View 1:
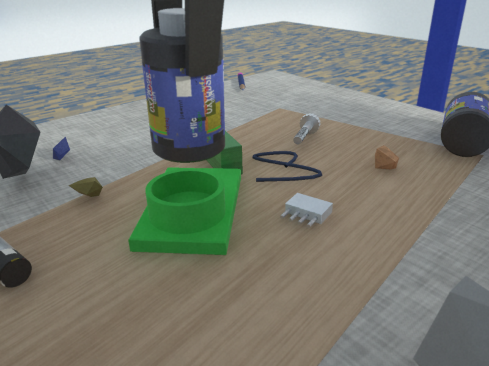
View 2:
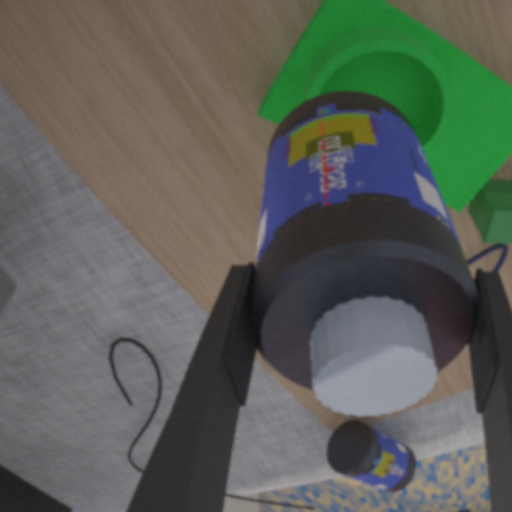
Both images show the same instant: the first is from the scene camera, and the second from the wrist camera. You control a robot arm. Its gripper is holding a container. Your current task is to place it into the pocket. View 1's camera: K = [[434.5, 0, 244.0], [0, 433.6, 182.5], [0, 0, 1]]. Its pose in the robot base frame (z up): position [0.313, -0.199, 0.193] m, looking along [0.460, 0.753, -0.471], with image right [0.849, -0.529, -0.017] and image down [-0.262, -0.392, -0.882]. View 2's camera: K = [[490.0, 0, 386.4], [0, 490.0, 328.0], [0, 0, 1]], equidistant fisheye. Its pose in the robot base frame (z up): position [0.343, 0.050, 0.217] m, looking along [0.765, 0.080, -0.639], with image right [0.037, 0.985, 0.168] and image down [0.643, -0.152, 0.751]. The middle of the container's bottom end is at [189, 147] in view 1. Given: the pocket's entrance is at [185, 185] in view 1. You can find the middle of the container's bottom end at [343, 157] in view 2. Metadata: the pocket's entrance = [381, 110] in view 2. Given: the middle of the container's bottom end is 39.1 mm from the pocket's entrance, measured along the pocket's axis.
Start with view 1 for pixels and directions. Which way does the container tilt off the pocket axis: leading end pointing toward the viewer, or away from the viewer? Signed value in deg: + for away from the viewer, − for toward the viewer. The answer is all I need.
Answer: 2
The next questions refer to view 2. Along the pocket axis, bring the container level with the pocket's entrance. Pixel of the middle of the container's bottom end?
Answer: [334, 111]
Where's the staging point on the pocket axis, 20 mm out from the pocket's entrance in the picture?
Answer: [390, 132]
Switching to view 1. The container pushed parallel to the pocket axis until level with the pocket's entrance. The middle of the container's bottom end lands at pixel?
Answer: [193, 196]
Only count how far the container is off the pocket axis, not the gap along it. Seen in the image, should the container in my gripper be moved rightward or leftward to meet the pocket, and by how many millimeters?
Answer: Leftward, 5.3 mm
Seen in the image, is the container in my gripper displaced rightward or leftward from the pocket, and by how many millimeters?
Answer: Rightward, 5.3 mm
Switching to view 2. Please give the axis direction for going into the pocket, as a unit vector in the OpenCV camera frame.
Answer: [-0.17, -0.75, 0.64]
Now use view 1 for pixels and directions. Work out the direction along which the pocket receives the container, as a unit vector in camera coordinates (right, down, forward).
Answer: [0.02, 0.88, 0.47]
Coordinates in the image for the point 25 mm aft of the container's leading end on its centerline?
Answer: [186, 113]
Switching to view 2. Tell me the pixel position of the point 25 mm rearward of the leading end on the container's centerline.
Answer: [349, 199]
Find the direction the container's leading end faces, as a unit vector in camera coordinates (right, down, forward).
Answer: [-0.14, -0.76, 0.64]
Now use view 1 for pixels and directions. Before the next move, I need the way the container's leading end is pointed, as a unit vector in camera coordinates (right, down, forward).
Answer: [0.00, 0.87, 0.50]
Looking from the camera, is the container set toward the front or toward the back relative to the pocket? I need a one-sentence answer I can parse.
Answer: It is set toward the front.
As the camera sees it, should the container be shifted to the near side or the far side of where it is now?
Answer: the far side
